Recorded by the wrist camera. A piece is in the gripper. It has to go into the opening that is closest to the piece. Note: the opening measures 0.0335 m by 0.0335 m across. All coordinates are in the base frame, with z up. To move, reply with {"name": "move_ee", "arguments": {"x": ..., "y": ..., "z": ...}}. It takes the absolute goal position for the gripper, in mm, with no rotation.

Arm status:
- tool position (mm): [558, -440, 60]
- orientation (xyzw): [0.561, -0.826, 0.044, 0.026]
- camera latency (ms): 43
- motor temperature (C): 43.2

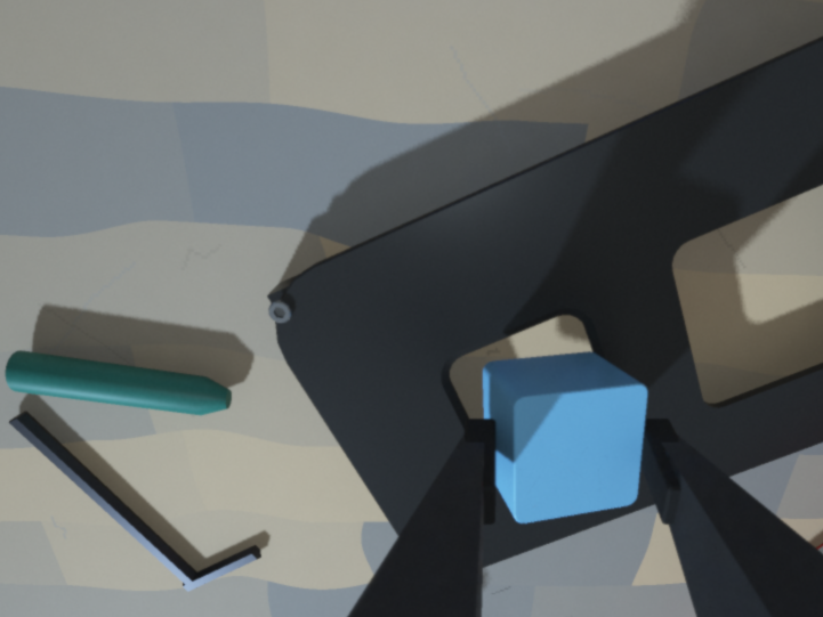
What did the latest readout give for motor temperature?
43.2 C

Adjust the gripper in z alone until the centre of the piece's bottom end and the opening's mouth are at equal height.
{"name": "move_ee", "arguments": {"x": 558, "y": -440, "z": 56}}
